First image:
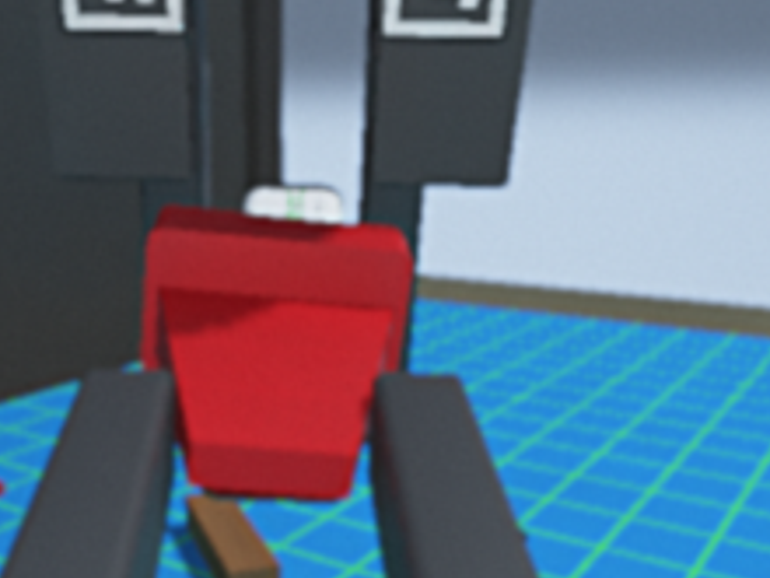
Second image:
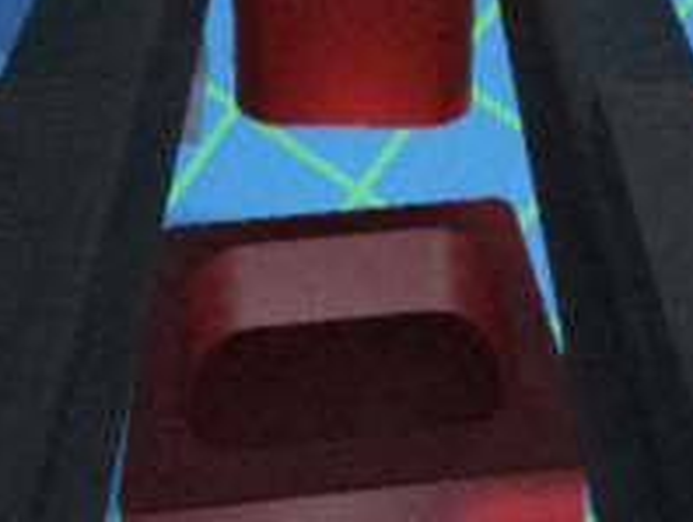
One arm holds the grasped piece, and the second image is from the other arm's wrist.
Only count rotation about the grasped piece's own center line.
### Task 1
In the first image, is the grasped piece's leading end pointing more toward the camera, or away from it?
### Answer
Away

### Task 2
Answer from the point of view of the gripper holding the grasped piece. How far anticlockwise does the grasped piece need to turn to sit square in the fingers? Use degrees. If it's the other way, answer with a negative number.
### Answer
5

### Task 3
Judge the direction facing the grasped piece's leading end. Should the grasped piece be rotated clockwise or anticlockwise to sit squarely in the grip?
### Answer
Clockwise

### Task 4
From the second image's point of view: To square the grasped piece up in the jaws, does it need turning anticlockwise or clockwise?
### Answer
Clockwise

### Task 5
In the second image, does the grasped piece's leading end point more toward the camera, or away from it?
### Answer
Toward
